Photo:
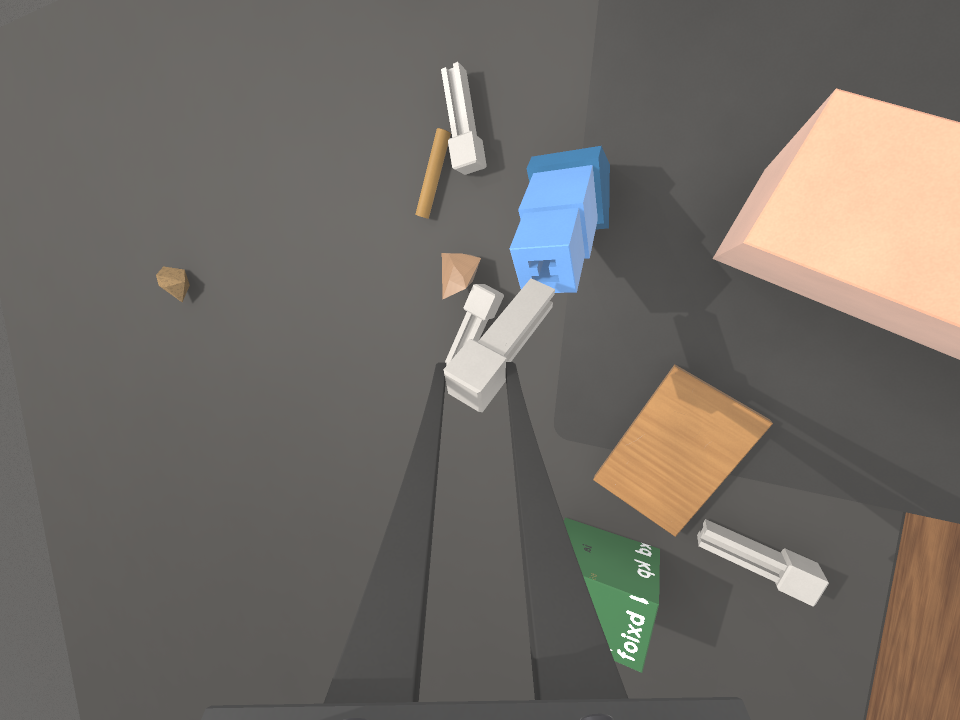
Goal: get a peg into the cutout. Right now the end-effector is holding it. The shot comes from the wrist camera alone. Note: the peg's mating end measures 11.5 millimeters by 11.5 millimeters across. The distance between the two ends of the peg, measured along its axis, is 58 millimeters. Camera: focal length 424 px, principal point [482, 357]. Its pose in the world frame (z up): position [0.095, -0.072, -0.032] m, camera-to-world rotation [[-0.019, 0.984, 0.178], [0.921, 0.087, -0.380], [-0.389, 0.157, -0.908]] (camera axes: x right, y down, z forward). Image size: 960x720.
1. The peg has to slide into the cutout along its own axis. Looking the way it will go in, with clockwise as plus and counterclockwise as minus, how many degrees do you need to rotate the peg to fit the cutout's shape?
-17°
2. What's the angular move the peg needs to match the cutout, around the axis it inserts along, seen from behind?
17 degrees counterclockwise
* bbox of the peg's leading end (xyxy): [529, 278, 554, 307]
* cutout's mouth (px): [543, 271]
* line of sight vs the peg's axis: 52 degrees
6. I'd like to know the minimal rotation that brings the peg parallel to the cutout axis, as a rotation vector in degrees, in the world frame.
[-14, 0, 12]
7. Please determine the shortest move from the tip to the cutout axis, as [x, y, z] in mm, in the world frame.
[-3.7, -0.1, 3.1]
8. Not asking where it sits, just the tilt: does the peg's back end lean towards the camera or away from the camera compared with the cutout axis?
away
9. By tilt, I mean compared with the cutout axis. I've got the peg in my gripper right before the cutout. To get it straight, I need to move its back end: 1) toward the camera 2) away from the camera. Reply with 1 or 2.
1
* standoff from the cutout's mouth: 8 mm
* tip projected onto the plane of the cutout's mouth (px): [545, 280]
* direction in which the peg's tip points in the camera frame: [0.56, -0.70, 0.45]
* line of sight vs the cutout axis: 40 degrees
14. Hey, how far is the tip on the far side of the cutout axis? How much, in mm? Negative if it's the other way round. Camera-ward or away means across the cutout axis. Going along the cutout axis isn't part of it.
+5
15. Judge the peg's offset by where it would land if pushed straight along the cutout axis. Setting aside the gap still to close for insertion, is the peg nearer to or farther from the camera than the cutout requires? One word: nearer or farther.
farther
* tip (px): [541, 293]
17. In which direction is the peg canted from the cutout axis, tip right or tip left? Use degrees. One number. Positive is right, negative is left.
+18
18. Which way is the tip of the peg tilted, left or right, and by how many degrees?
Right, 18 degrees
